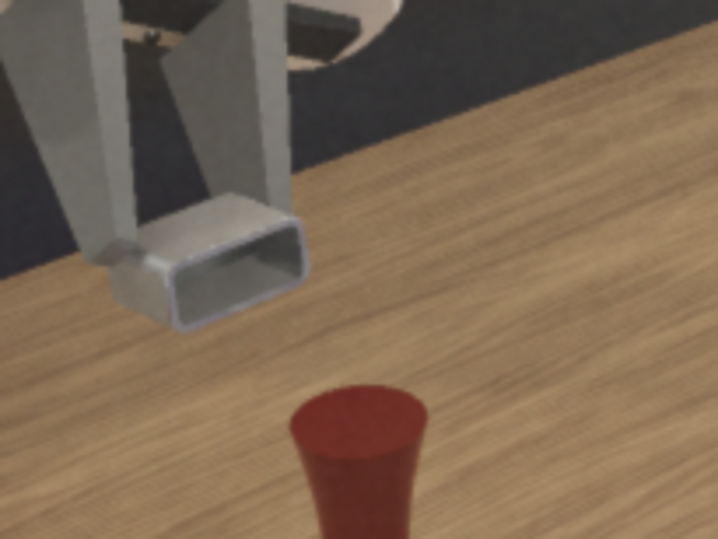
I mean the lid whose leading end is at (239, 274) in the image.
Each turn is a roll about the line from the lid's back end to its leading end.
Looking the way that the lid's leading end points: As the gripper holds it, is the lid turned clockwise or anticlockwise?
Clockwise
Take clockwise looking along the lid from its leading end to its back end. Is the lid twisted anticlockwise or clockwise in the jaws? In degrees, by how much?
Anticlockwise, 26°
